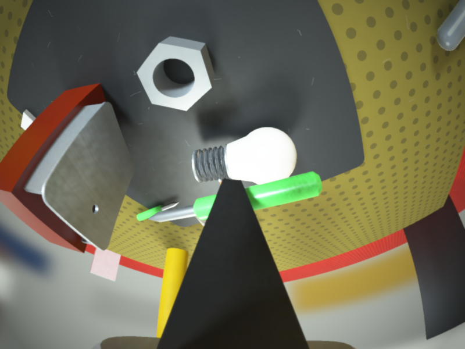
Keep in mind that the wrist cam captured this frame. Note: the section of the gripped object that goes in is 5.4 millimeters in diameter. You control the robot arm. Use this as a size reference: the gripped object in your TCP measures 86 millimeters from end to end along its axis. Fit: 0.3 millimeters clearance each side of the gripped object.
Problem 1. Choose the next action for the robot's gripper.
Tilt the gripped object's back end 12° down in the image and 21° away from the camera, pivoting on its tip. Move the gripped object 1.6 mm up in the image and 2.4 mm toward the camera. Then push it straight in.
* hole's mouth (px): (95, 208)
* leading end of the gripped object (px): (148, 218)
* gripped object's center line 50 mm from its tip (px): (236, 201)
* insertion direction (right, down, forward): [-1.00, -0.04, -0.03]
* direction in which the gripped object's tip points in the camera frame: [-0.93, 0.24, 0.27]
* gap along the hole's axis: 35.0 mm
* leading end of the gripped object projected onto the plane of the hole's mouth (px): (97, 212)
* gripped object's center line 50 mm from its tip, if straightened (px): (242, 225)
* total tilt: 24°
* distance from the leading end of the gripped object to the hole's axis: 2.9 mm
